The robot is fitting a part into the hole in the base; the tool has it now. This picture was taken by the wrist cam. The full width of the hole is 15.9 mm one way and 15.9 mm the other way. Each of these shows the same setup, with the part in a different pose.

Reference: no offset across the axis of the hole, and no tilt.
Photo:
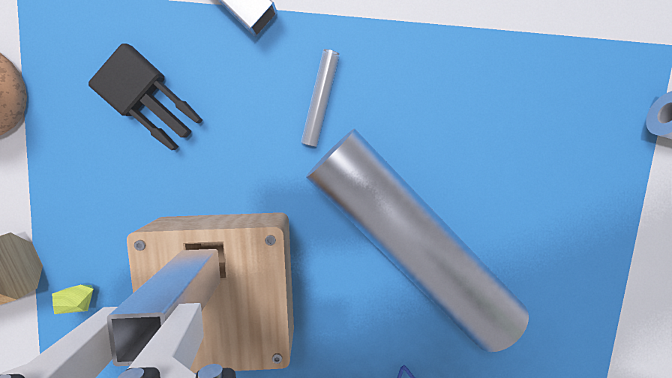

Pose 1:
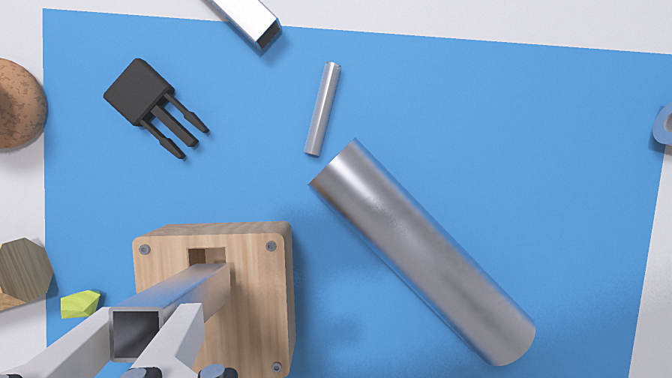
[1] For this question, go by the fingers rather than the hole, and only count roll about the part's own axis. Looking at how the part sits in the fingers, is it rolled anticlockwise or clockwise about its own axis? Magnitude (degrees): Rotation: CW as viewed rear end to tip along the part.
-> 0°
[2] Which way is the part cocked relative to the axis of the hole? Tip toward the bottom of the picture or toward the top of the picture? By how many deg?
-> 5° down
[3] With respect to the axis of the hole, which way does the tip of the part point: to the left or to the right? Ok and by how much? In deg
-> 3° right
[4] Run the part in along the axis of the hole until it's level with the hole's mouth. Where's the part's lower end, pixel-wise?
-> [218, 274]

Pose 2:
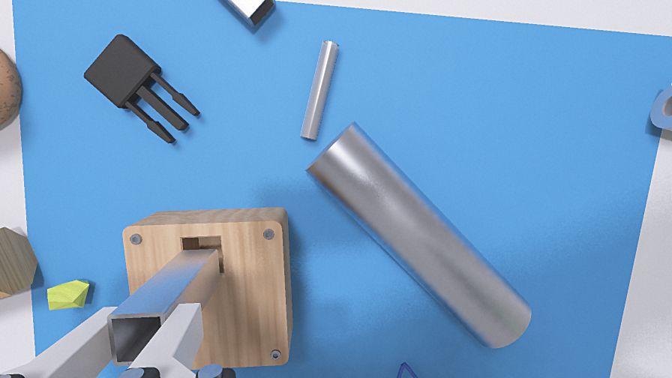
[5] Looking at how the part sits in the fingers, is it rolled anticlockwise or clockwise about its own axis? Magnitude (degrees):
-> 0°
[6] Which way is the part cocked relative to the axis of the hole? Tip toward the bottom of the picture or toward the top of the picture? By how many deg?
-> 0°
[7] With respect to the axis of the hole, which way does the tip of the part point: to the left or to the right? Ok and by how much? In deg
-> 0°
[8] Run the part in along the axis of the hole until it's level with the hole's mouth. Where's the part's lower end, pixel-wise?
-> [203, 263]

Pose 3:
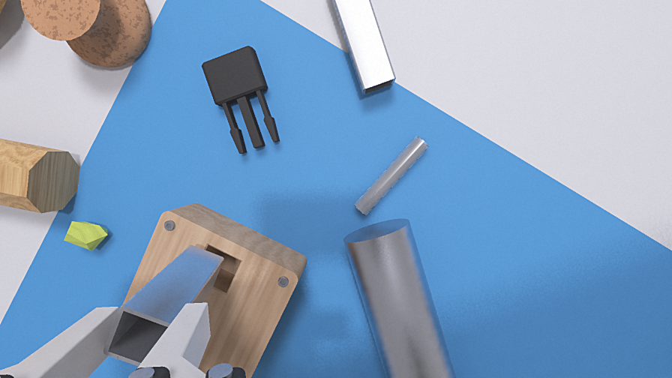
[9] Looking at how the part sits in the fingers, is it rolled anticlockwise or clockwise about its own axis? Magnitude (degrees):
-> 25° clockwise
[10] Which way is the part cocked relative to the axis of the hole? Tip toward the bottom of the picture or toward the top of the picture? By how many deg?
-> 4° up
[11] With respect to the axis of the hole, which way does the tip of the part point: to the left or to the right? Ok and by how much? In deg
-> 7° left
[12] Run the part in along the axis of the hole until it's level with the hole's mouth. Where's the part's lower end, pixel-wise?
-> [208, 261]

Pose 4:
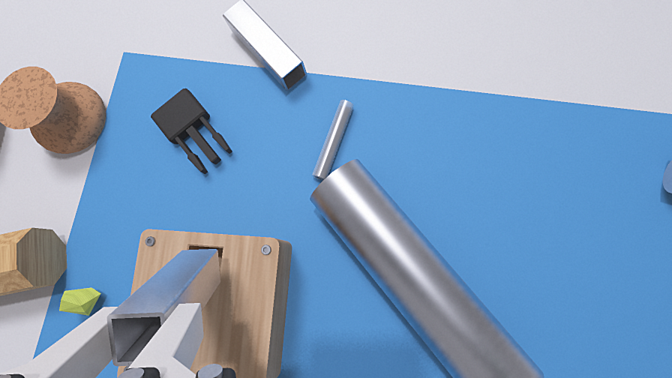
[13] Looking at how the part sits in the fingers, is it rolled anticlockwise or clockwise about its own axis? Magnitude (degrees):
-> 0°
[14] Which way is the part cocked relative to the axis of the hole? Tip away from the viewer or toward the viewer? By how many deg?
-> 7° away
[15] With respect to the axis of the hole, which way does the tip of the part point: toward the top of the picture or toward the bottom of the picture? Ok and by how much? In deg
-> 21° up
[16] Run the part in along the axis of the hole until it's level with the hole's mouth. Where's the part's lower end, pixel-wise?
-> [213, 266]

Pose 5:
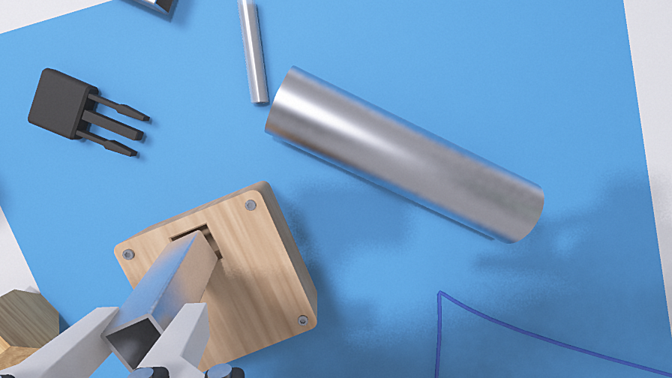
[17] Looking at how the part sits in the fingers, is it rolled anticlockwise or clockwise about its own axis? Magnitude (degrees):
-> 23° anticlockwise
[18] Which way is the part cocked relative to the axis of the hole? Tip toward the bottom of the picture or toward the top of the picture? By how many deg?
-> 9° up
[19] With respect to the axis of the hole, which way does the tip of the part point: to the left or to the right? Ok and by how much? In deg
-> 3° left
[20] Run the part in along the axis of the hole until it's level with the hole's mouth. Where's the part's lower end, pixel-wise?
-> [195, 249]

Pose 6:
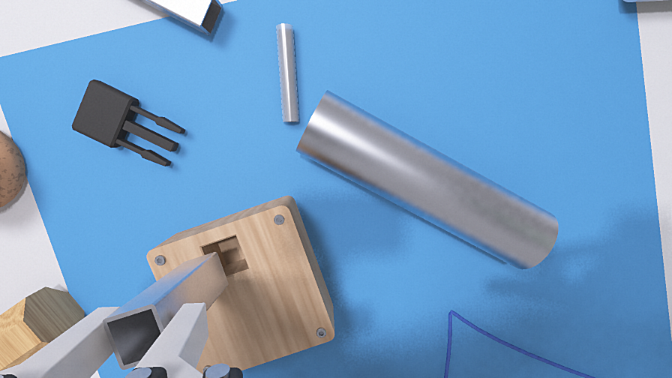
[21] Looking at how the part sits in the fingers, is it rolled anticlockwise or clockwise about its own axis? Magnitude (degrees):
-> 16° anticlockwise
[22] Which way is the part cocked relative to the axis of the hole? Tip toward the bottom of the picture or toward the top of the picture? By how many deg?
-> 3° down
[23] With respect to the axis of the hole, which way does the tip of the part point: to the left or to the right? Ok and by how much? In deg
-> 2° right
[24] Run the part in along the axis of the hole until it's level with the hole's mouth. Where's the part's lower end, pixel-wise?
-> [212, 266]

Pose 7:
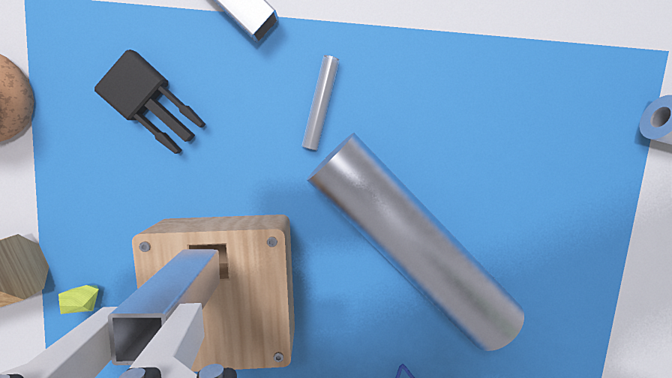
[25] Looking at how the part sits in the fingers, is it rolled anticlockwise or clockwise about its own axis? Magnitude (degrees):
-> 2° clockwise
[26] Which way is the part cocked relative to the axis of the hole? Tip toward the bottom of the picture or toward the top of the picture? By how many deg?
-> 0°
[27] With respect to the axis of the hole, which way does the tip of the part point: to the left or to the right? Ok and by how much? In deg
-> 0°
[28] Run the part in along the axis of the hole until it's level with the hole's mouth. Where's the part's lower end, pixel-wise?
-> [207, 258]
